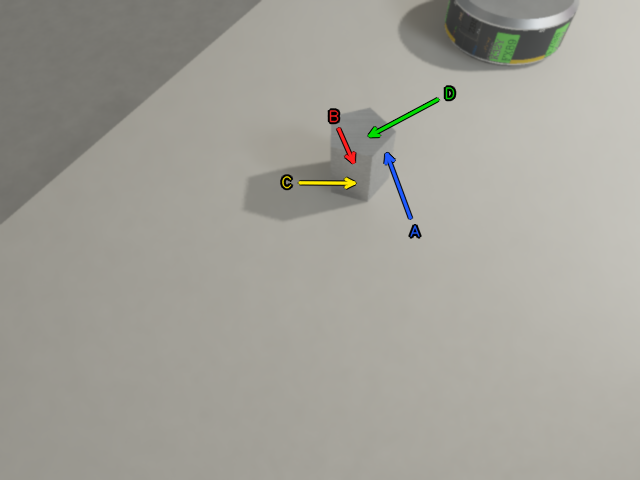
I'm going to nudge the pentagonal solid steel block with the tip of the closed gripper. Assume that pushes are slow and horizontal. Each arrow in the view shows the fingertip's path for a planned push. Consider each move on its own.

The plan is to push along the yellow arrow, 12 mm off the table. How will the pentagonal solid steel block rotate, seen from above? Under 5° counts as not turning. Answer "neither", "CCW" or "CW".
CCW

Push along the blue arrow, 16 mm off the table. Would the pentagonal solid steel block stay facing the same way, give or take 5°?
No
